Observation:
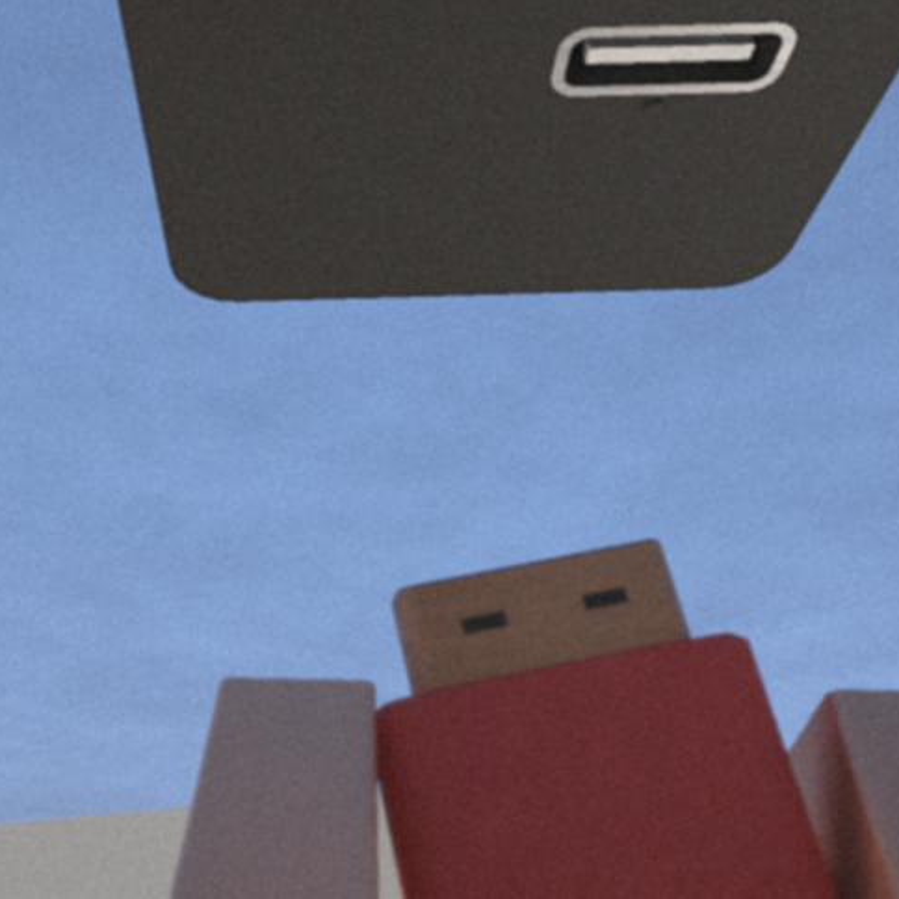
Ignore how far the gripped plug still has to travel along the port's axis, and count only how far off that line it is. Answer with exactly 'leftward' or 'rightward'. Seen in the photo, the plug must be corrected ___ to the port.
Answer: rightward

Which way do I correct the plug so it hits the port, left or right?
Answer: right

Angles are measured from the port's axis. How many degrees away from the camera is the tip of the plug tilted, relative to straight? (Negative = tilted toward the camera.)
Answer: -10°

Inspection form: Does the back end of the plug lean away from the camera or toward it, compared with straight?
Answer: The back end leans 10° away from the camera.

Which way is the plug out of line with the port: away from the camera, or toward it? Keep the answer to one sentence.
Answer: It is out of line toward the camera.

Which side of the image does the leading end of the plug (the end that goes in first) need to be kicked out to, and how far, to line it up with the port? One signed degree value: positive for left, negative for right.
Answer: -7°

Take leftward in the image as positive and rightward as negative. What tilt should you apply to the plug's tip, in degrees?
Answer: -7°
